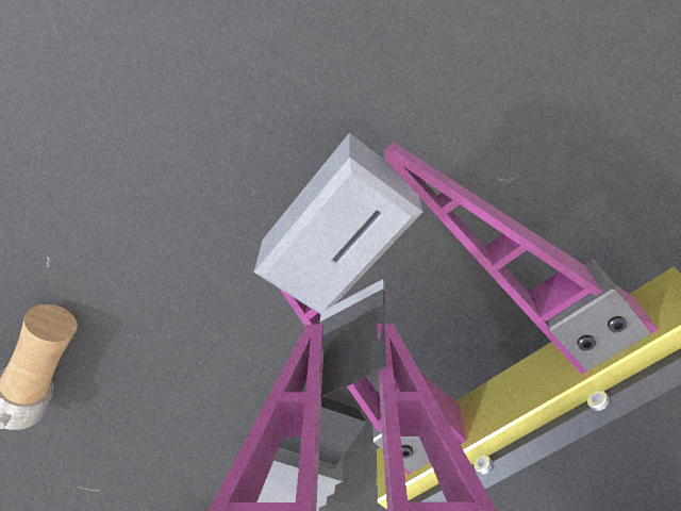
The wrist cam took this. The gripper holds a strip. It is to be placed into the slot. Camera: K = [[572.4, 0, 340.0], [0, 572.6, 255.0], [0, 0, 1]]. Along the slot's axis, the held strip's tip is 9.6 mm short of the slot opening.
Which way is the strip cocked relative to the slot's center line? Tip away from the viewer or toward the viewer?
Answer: Away
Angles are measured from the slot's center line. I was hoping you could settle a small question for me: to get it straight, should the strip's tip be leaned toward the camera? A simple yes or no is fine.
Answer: Yes
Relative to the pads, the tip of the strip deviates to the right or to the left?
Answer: Right
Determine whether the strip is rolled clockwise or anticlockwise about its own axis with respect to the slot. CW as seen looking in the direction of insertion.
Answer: Clockwise
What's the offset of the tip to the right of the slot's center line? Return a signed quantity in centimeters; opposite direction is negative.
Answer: -0.10
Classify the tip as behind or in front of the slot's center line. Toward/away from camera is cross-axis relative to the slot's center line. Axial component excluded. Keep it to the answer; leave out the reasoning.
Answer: Behind
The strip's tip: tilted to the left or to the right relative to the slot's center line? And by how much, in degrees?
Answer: Right, 3°
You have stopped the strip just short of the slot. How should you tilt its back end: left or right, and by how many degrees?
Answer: Right, 3°
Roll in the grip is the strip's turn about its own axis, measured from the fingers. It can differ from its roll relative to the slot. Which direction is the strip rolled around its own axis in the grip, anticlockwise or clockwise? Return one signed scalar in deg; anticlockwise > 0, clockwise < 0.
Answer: 32
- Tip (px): [352, 297]
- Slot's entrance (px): [356, 237]
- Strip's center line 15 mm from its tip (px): [348, 338]
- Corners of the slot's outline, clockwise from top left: [377, 210], [381, 214], [336, 263], [332, 260]
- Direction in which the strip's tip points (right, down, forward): [0.06, -0.40, 0.91]
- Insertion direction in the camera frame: [0.01, -0.51, 0.86]
